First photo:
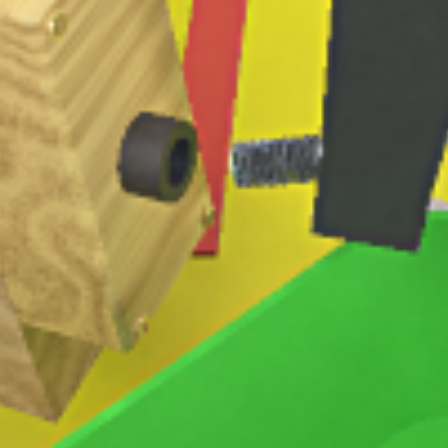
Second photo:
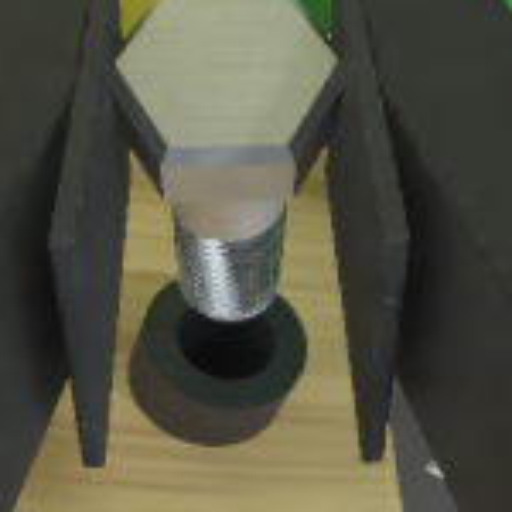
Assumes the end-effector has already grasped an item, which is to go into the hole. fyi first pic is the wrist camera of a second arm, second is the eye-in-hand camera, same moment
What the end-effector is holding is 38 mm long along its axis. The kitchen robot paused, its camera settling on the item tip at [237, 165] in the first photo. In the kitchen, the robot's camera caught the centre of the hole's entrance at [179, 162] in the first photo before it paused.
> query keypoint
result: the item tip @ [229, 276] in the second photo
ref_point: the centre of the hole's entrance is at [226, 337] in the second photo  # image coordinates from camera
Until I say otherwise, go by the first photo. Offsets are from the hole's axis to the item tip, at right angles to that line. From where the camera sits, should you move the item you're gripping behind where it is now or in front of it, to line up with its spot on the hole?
In front
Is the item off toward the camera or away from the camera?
away from the camera
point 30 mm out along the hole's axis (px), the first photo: [313, 192]
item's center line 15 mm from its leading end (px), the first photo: [308, 158]
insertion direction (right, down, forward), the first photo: [-0.95, -0.14, 0.29]
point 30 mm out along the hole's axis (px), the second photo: [304, 169]
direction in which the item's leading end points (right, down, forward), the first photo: [-0.97, 0.13, 0.20]
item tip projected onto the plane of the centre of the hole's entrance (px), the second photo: [202, 337]
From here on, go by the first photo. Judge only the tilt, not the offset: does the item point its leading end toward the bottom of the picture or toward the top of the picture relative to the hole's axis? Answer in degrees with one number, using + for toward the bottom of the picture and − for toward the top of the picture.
17
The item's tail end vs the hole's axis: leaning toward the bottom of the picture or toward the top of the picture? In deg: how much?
up, 17°
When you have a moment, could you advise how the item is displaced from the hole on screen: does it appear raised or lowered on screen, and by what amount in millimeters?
Raised, 2.0 mm
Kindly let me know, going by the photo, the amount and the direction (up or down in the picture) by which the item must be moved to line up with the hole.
Down, 2.0 mm
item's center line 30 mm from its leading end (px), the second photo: [227, 121]
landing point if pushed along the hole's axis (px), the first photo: [184, 153]
